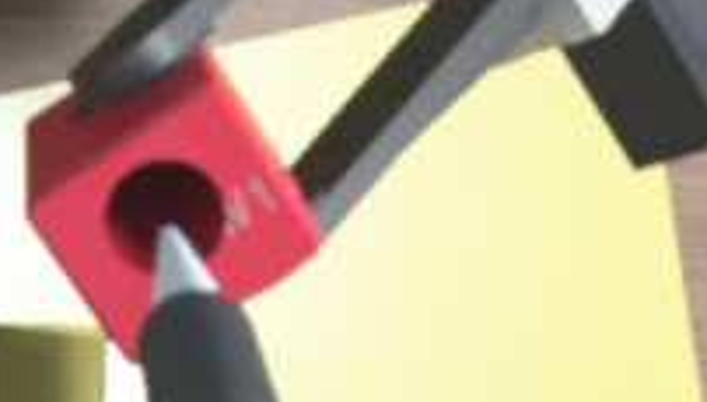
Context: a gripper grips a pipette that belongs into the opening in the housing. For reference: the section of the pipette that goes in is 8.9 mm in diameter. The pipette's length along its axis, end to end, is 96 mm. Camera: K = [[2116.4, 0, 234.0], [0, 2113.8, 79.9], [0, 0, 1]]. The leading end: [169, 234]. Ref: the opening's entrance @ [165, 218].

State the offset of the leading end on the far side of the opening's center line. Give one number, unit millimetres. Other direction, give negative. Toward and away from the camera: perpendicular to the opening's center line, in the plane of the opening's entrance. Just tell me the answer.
-2
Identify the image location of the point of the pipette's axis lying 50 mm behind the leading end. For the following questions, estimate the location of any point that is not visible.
[206, 387]
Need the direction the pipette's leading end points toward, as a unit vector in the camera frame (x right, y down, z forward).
[-0.10, -0.20, 0.98]
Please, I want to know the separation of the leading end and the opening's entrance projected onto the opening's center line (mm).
15 mm
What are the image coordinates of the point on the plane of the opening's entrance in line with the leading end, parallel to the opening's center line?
[160, 200]
